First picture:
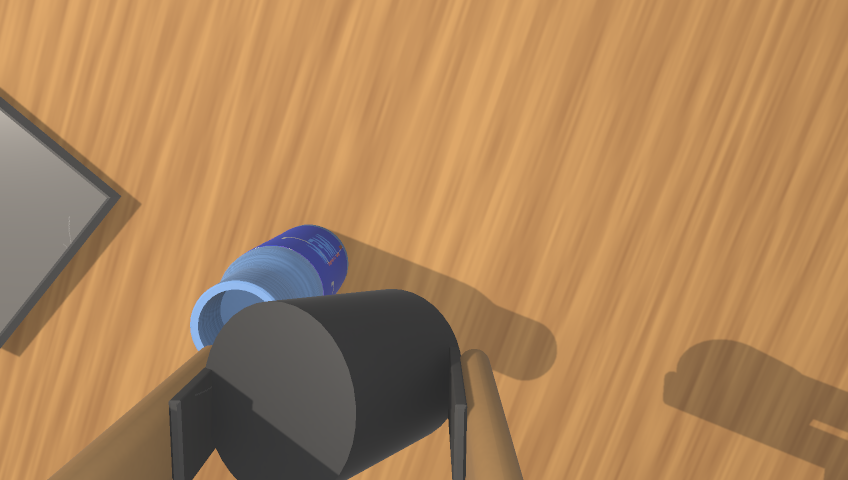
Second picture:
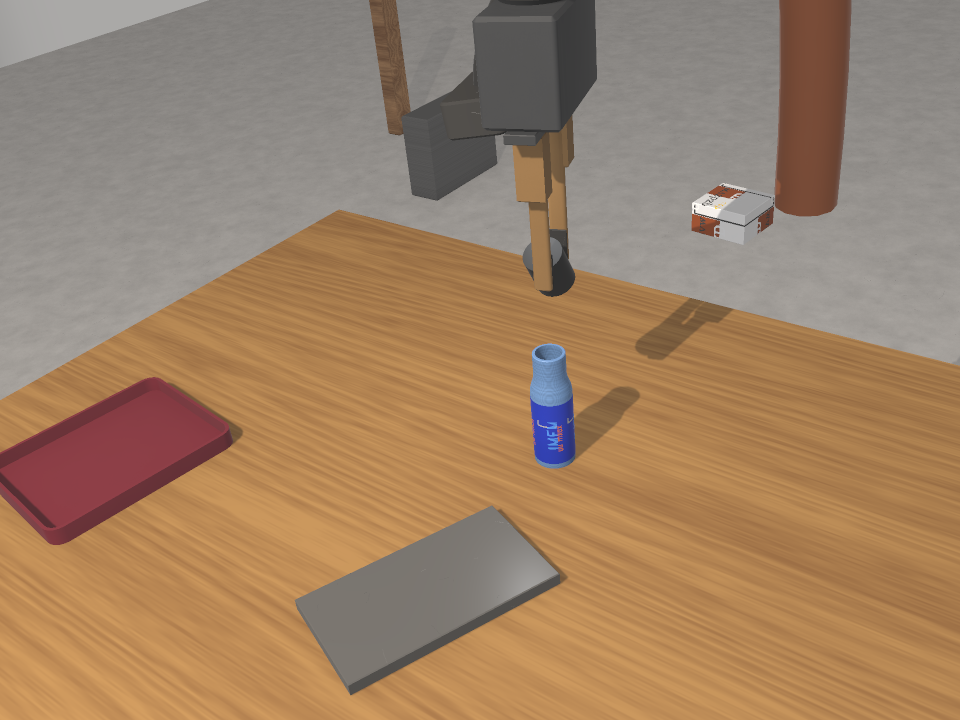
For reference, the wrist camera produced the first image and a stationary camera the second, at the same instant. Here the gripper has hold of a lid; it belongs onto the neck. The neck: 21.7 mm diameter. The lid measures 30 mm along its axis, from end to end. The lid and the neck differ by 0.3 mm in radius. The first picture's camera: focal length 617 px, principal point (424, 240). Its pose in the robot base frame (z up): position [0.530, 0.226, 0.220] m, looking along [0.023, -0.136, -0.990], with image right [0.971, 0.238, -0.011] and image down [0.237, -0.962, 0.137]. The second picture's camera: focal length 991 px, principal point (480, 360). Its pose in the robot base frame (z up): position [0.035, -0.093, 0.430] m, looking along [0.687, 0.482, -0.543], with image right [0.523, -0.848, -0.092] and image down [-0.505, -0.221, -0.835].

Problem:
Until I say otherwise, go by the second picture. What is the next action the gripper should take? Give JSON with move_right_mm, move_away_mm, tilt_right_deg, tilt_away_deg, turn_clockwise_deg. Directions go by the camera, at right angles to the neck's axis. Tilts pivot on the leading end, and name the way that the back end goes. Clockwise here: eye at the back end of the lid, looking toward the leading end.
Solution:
{"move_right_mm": -7.7, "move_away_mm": -36.8, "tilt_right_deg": 15, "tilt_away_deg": 26, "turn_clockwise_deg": 0}
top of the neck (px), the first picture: (237, 328)
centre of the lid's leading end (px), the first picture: (394, 364)
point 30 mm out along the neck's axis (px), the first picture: (184, 375)
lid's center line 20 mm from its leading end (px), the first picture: (322, 386)
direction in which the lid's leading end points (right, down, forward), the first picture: [0.48, 0.02, 0.88]
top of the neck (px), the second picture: (548, 352)
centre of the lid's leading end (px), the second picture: (556, 280)
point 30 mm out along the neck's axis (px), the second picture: (546, 312)
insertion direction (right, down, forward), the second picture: [0.09, 0.83, 0.54]
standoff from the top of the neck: 32 mm
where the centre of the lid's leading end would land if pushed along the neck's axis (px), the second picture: (558, 322)
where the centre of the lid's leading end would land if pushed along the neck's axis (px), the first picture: (403, 316)

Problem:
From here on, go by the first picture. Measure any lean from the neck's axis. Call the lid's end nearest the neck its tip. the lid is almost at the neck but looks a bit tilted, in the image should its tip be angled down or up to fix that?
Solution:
its tip should be angled up.

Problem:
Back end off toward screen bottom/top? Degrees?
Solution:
Toward screen top, 8°
